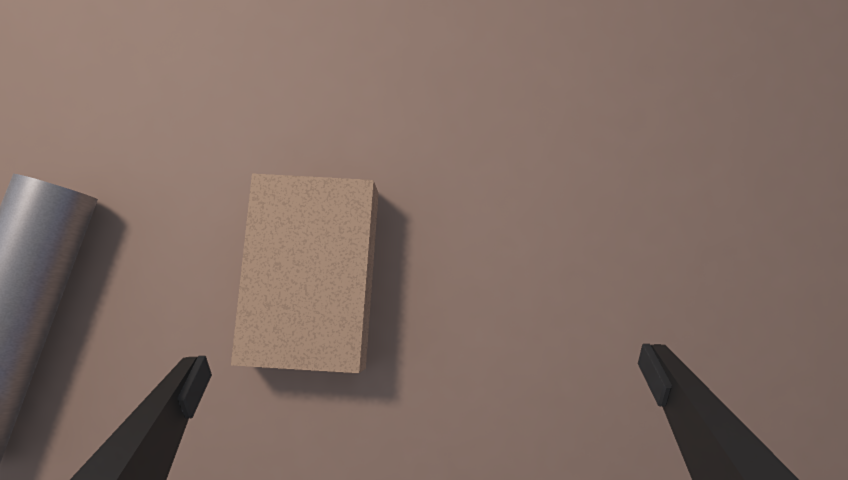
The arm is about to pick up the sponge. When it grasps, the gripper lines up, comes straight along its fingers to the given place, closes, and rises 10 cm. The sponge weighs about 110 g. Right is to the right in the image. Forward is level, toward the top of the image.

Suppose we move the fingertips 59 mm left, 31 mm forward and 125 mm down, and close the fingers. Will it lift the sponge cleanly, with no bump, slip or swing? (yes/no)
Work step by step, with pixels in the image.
Open fingertips: (196, 281) and (415, 274)
Their height above the table: 17 mm
Way in: clear.
The fingers overlap it by 15 mm from their tips.
Width at the pads: 60 mm
Once gripped, the pads press on it about 5° from head-on.
Weight: about 110 g
Center of mass: (309, 272)
The pads can hold that.
Answer: yes
